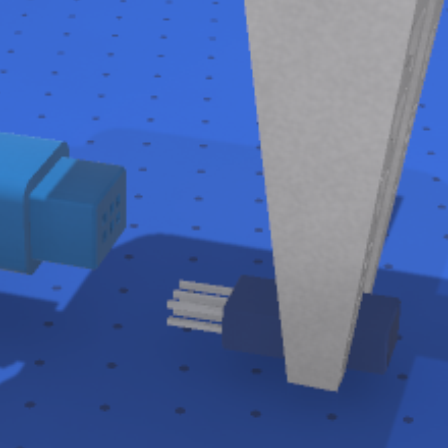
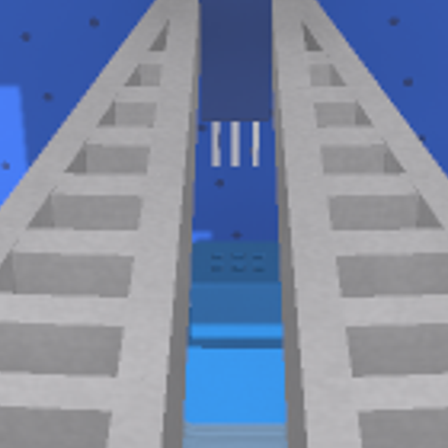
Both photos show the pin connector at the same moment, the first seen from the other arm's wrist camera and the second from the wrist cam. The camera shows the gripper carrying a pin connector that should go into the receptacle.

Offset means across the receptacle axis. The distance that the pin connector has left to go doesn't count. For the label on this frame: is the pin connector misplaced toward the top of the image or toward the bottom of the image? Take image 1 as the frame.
Bottom

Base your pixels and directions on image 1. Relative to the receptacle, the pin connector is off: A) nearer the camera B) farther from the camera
B
